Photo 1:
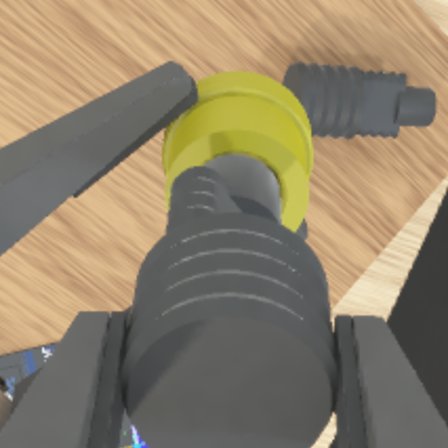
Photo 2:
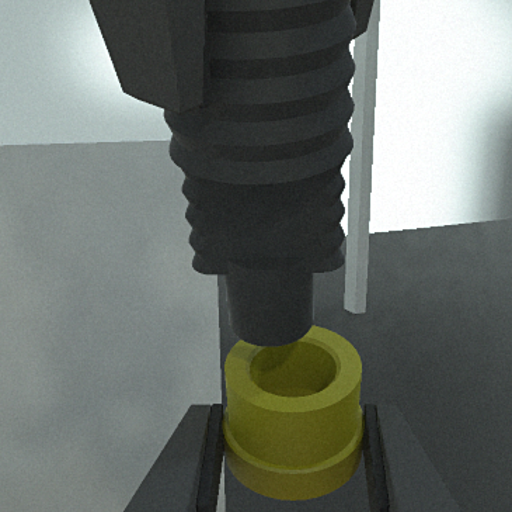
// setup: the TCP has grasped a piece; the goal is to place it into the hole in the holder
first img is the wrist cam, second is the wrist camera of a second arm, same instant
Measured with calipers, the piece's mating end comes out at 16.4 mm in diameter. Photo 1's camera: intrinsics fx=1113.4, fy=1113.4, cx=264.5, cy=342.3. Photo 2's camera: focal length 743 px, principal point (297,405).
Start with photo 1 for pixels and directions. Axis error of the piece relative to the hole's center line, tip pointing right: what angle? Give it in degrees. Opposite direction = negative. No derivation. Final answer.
0.0
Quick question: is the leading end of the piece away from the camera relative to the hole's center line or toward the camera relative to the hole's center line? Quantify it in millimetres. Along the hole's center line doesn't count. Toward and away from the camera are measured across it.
Toward, 4.9 mm
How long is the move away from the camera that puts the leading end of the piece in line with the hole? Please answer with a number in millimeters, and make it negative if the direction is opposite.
4.9
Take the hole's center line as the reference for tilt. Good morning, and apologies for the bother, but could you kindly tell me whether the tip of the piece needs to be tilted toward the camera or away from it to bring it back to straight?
Toward
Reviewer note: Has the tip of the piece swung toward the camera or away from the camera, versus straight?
The tip has swung 1.8° away from the camera.
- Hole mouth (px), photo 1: (236,196)
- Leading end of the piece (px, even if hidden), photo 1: (234,194)
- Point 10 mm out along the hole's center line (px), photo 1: (236,222)
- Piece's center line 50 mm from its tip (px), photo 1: (230,353)
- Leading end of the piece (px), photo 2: (271,322)
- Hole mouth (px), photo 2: (293,365)
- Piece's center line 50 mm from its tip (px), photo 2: (255,45)
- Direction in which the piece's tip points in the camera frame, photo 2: [0.03, 0.74, 0.67]
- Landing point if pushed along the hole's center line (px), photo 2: (272,356)
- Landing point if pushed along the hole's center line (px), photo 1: (235,172)
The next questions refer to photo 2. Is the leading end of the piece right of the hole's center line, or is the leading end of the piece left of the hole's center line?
Left
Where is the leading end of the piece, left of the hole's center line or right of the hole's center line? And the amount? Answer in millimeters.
Left, 4.0 mm
